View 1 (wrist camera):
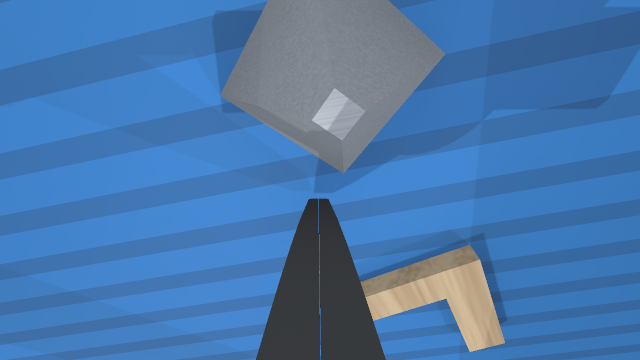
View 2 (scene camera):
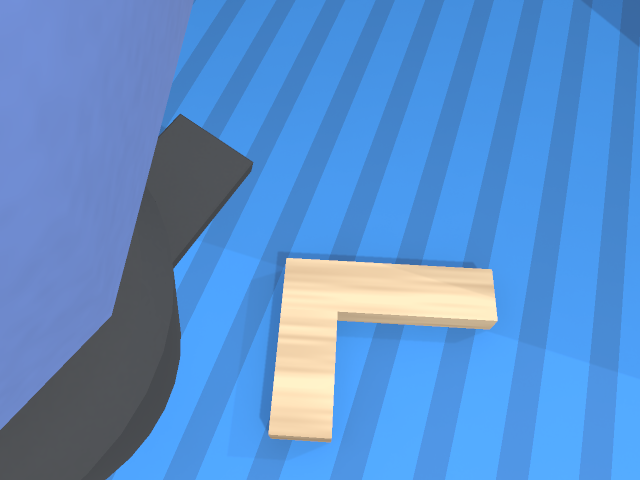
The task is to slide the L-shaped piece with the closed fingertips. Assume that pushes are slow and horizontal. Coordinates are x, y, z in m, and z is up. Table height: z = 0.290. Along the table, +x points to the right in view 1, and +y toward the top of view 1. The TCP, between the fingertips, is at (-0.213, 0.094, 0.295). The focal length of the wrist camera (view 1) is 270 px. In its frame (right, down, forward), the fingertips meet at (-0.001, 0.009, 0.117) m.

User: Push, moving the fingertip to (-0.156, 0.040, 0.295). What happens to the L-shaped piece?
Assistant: It slides along with almost no turn.
